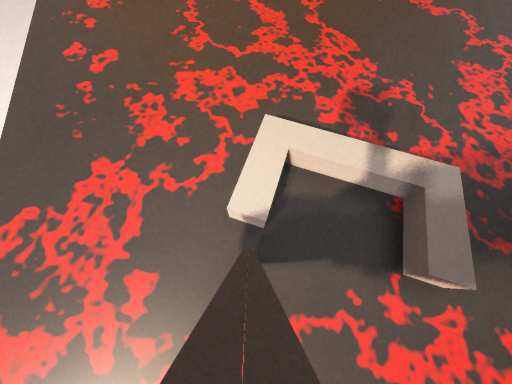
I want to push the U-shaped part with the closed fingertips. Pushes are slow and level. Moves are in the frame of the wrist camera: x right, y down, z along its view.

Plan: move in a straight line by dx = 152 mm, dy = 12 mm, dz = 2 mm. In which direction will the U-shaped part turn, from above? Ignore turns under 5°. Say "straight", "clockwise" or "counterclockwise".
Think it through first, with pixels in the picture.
The push goes from (247, 260) to (466, 277).
In the picture, it goes mostly right.
The center of mass is at (347, 179).
The push's line passes below the center of mass.
Pushing right, below the center of mass, turns it counterclockwise.
Answer: counterclockwise
